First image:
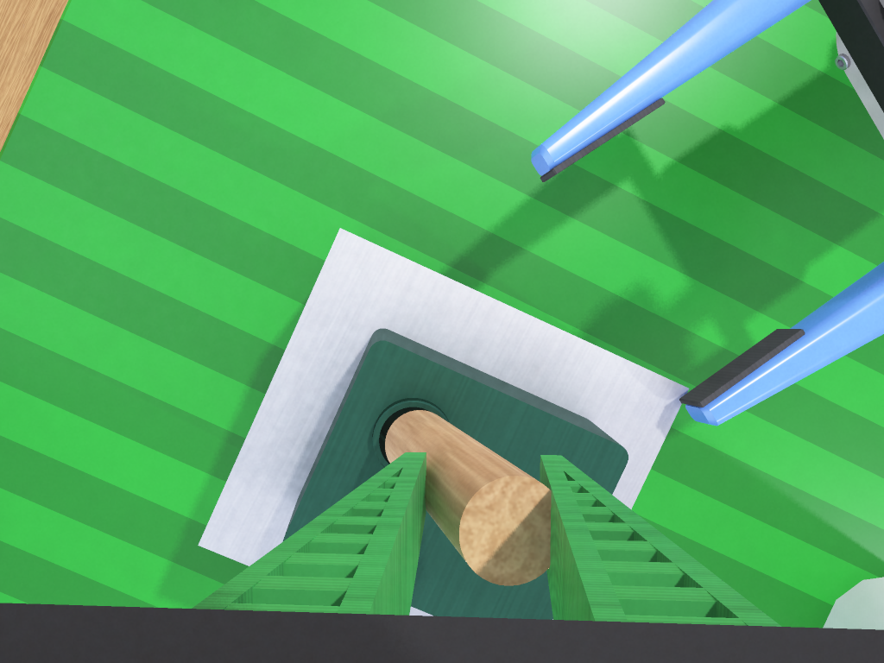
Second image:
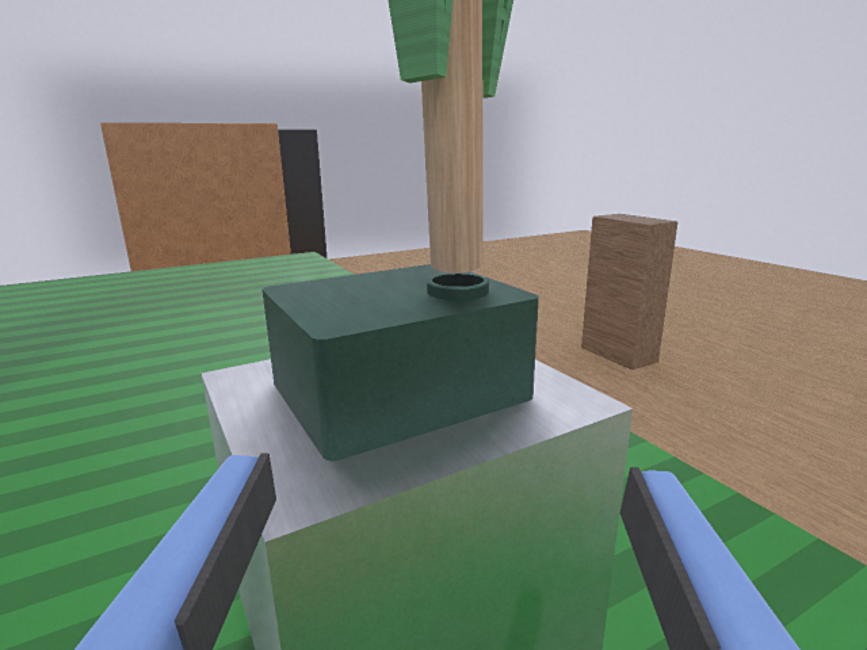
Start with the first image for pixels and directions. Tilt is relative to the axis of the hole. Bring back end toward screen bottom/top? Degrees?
Toward screen bottom, 3°
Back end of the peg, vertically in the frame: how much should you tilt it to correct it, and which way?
3°, down
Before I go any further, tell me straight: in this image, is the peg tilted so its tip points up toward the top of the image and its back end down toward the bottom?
No
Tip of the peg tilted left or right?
Left
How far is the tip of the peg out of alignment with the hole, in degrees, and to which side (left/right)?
8 degrees, left
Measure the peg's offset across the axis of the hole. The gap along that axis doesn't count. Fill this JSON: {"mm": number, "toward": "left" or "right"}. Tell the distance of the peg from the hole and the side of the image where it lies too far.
{"mm": 1.2, "toward": "right"}
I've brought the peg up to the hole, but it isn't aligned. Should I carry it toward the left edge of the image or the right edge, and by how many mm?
The left edge, 1.2 mm
